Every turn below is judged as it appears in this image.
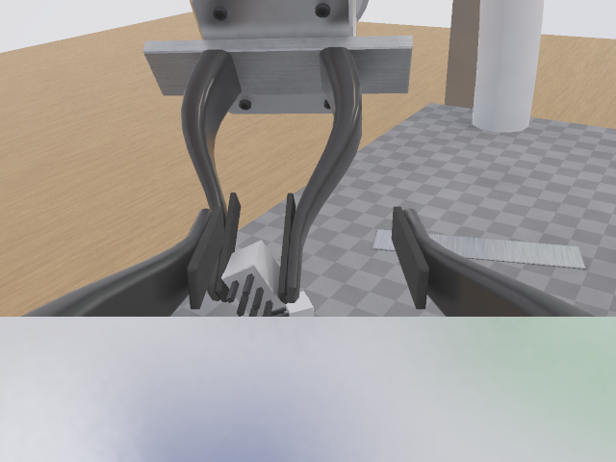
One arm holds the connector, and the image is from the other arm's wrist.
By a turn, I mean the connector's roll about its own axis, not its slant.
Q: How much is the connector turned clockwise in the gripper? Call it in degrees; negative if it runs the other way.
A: -27
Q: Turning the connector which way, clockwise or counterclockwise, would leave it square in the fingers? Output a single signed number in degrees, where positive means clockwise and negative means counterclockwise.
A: 27
